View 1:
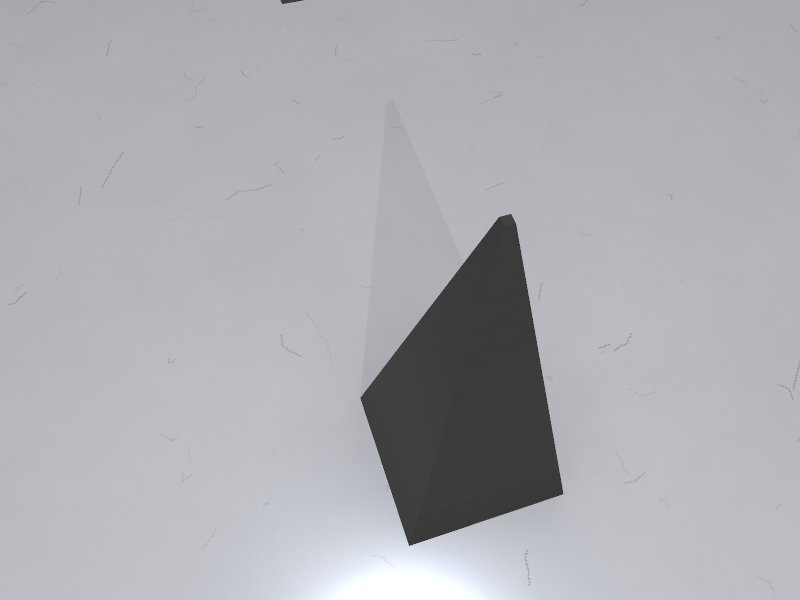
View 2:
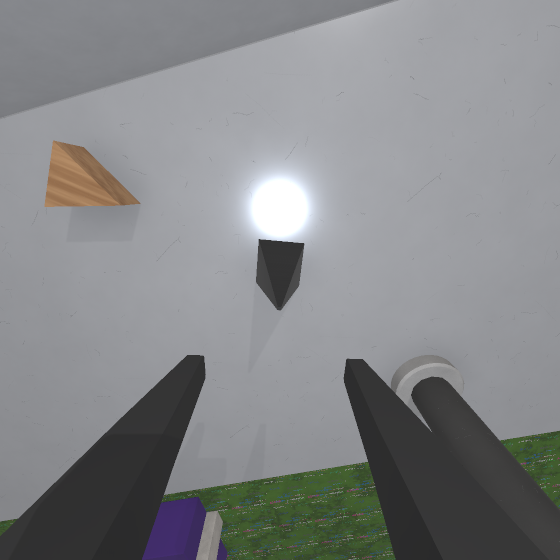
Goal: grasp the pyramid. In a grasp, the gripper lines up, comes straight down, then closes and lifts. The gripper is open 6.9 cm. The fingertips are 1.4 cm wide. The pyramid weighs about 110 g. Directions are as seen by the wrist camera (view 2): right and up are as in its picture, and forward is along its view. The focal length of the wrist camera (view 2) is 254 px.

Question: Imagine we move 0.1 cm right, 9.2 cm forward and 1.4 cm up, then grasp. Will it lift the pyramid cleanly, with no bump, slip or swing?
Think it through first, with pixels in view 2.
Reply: Open fingertips: (237, 312) and (318, 314)
Their height above the table: 9.3 cm
Way in: clear.
Between the pads: nothing. They close 0.4 cm to the side of it.
Answer: No.
